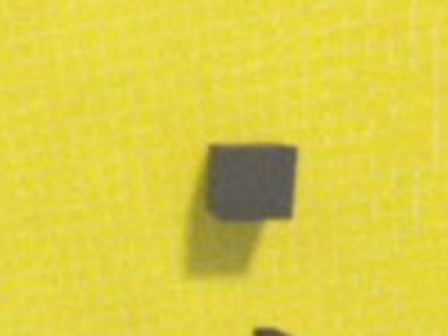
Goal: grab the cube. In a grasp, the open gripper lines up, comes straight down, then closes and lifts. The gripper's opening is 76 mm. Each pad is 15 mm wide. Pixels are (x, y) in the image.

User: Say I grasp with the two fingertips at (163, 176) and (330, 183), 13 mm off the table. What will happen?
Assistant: It's held firmly, and lifts cleanly.
